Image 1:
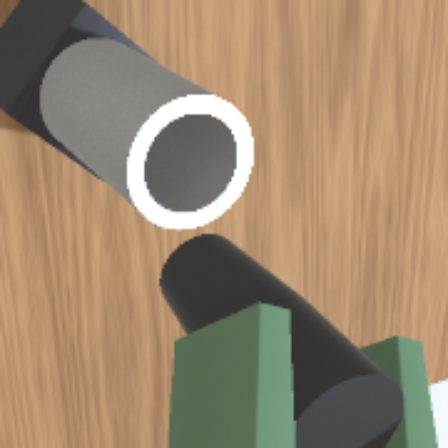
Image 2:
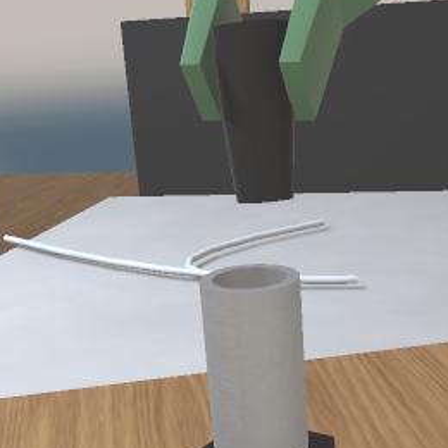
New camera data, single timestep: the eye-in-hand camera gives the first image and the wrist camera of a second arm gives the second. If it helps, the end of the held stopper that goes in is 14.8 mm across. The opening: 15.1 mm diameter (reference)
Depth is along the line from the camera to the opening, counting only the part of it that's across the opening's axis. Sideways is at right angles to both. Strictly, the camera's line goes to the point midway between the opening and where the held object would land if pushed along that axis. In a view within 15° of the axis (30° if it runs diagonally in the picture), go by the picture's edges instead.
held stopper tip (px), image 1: (199, 272)
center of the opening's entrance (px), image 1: (191, 163)
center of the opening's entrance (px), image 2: (249, 277)
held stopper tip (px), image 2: (265, 200)
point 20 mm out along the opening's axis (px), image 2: (242, 178)
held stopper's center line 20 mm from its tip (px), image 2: (256, 100)
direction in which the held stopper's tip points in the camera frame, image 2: [0.09, 0.97, 0.22]
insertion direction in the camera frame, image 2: [0.06, 0.94, 0.34]
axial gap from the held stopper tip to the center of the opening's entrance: 13.3 mm
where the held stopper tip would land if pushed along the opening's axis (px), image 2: (269, 262)
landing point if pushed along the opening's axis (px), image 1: (158, 235)

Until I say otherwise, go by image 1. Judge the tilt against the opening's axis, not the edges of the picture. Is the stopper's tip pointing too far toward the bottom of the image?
No

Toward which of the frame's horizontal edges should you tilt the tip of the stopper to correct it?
Toward the bottom edge

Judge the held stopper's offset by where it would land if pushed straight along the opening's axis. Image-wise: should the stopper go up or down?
Up

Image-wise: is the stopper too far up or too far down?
Too far down

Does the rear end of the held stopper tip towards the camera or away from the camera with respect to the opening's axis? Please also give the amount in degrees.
5 degrees away
